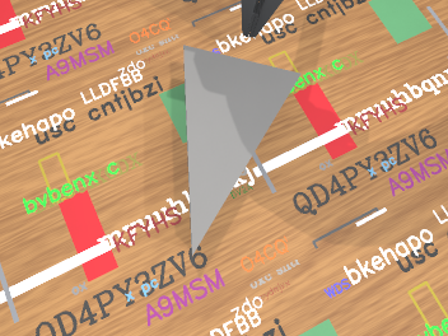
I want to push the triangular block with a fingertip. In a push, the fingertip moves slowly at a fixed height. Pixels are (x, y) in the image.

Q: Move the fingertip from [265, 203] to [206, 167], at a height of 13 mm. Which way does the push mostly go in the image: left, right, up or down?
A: left

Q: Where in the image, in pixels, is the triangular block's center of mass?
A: [222, 130]

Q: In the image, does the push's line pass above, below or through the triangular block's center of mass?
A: Below it

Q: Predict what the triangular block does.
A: It slides, and turns clockwise by about 30° (seen from above).
